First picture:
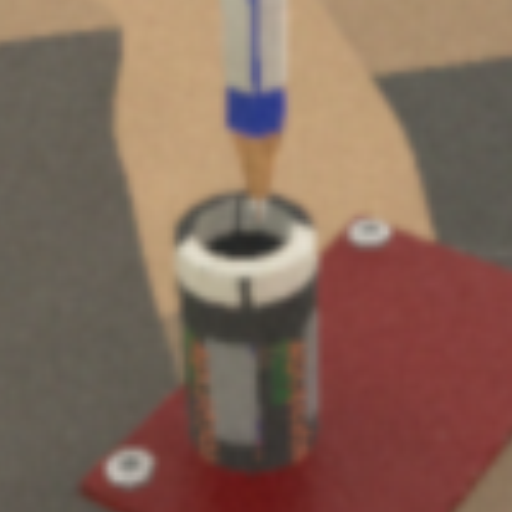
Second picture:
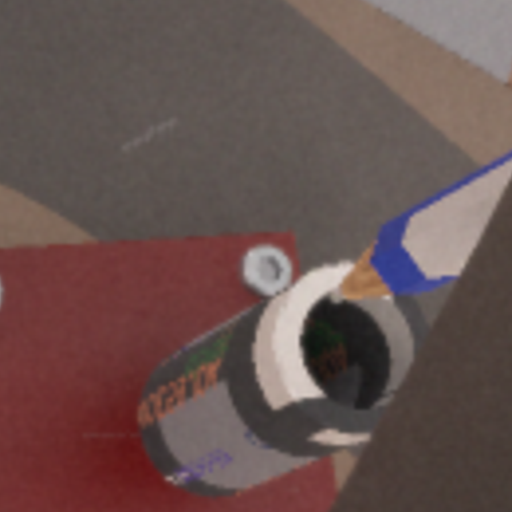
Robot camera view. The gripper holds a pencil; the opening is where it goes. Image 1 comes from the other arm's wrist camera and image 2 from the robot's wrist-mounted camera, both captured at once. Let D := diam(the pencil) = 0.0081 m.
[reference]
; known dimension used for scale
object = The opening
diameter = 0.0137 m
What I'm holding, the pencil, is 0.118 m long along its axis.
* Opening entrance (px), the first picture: (244, 230)
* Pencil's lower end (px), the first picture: (259, 219)
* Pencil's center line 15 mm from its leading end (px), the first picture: (256, 121)
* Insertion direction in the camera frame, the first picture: [0.05, 0.76, 0.64]
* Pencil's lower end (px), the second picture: (333, 297)
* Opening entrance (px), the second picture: (358, 346)
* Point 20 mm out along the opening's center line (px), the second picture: (454, 298)
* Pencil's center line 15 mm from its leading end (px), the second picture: (405, 258)
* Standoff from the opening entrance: 7 mm
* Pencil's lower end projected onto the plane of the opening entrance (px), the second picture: (304, 313)
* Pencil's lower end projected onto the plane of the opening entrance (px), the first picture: (261, 260)

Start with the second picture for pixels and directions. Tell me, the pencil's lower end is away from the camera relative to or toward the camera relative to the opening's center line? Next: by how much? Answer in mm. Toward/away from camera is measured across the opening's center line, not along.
4 mm toward

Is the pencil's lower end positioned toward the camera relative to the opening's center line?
Yes

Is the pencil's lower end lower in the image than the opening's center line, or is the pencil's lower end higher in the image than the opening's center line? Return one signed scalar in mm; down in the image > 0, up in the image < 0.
-6

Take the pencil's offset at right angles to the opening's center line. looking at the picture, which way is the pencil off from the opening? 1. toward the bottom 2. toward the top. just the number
2

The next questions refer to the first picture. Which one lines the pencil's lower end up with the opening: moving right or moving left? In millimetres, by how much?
2 mm left
